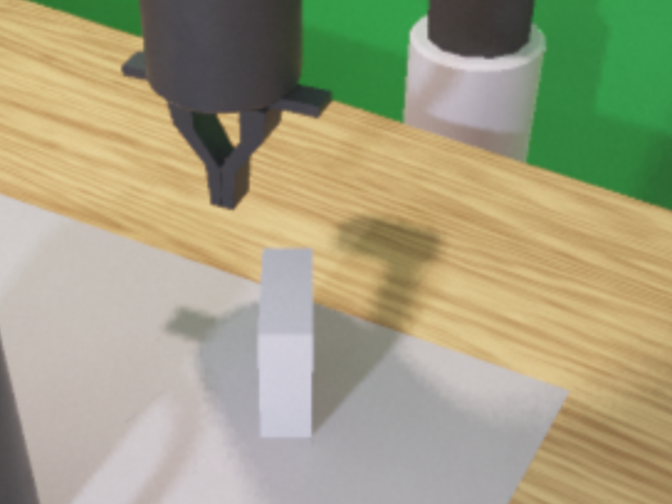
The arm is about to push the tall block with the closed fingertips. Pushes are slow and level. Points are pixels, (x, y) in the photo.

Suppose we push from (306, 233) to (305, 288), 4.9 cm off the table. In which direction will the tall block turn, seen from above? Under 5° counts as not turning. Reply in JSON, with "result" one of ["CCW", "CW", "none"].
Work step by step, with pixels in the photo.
In the photo, it goes mostly down.
The center of mass is at (286, 342). Projected to the push's height, it's at (286, 313).
The push's line passes right of the center of mass.
Pushing down, right of the center of mass, turns it clockwise.
Answer: {"result": "CW"}
